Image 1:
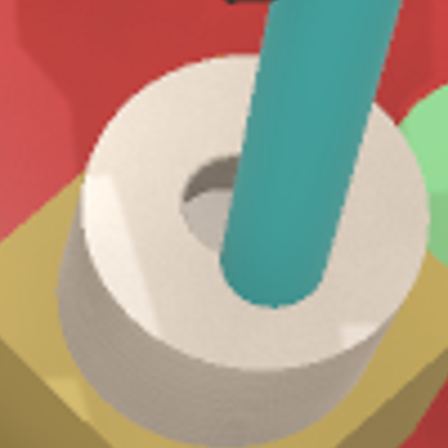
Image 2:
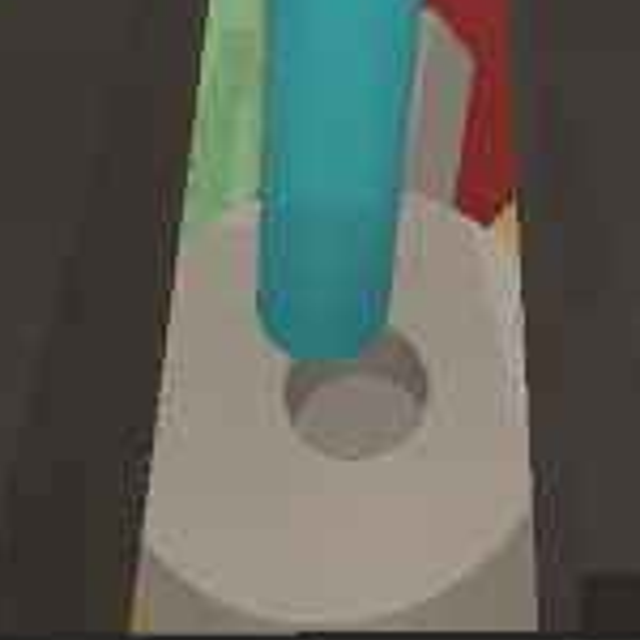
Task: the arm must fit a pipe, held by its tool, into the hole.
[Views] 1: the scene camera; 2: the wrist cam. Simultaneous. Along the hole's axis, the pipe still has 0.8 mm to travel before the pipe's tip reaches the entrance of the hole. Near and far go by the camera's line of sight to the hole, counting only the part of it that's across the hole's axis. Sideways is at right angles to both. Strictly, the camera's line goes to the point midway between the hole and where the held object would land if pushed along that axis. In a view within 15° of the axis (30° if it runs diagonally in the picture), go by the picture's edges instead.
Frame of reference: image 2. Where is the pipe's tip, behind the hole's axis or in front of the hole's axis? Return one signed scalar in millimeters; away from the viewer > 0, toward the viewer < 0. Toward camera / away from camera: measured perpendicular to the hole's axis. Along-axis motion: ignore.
10

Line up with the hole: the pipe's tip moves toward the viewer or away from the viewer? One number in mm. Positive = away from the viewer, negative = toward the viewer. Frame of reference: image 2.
-10

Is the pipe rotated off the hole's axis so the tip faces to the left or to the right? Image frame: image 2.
left

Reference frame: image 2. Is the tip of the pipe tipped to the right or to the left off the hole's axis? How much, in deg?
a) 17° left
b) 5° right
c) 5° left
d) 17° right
c

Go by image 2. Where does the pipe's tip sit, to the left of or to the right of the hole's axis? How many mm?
3 mm left

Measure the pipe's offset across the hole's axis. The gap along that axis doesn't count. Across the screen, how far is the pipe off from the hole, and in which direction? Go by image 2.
3 mm to the left
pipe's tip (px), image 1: [273, 259]
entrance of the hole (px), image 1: [237, 204]
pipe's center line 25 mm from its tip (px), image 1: [291, 184]
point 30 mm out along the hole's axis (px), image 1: [276, 107]
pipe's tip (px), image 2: [323, 301]
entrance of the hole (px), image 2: [356, 384]
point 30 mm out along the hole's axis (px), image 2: [344, 211]
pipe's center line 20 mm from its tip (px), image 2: [331, 189]
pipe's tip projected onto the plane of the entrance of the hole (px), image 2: [323, 305]
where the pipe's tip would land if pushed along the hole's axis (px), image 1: [272, 262]
